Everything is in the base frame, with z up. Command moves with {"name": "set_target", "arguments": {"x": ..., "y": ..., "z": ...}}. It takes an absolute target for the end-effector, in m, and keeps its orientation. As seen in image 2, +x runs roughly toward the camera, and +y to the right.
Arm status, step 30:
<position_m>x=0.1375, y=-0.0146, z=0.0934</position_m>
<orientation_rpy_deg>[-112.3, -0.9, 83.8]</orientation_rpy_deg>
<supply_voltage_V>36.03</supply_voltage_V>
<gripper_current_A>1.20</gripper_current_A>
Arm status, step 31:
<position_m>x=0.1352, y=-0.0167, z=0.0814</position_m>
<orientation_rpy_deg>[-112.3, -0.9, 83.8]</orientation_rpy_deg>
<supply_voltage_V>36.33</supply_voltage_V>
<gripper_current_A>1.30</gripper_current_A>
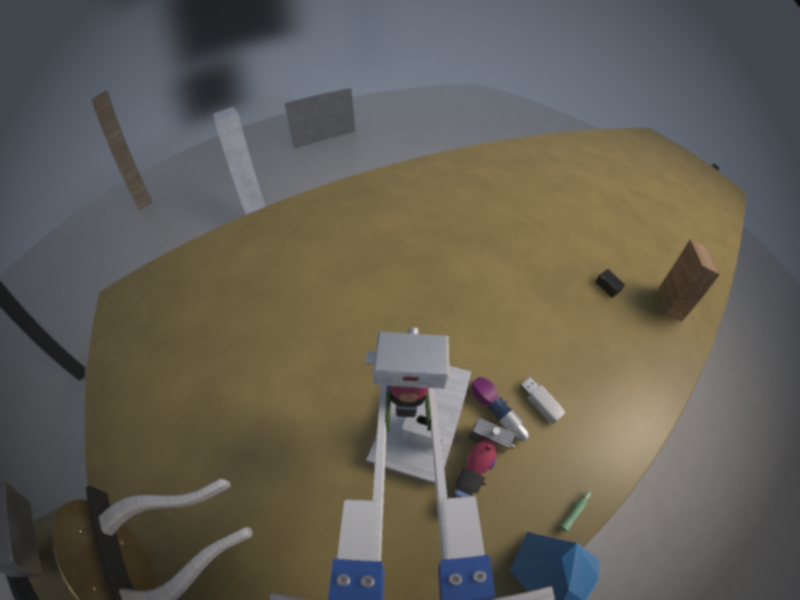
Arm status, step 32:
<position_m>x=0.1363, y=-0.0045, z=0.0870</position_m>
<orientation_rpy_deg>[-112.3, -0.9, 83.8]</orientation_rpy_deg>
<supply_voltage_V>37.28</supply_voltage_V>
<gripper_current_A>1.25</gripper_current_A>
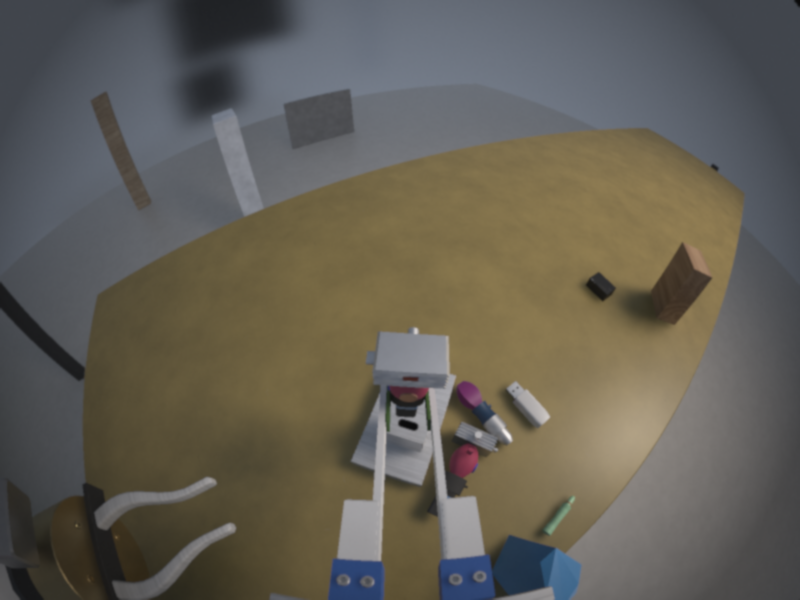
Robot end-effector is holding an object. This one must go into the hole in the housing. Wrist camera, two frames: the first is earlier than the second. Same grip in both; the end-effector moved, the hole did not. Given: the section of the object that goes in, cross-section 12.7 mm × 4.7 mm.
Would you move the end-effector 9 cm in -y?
{"name": "set_target", "arguments": {"x": 0.1363, "y": -0.0945, "z": 0.0870}}
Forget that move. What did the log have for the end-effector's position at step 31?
x=0.1352, y=-0.0167, z=0.0814
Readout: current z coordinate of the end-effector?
0.0870 m
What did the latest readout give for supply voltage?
37.28 V
